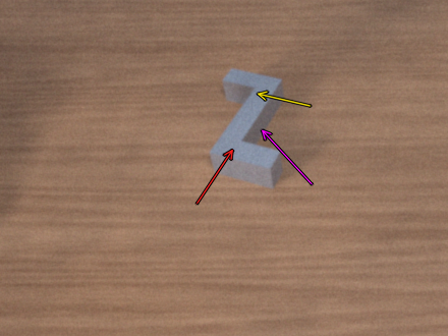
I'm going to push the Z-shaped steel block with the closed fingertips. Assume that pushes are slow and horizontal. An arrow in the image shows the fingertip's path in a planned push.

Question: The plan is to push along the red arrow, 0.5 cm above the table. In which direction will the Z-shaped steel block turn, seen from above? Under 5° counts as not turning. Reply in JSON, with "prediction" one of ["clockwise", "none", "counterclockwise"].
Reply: {"prediction": "none"}

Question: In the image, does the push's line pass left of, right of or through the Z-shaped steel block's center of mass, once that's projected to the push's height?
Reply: Through it

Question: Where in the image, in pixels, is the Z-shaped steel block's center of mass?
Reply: (250, 123)

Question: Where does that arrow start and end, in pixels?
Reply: From (197, 203) to (232, 150)
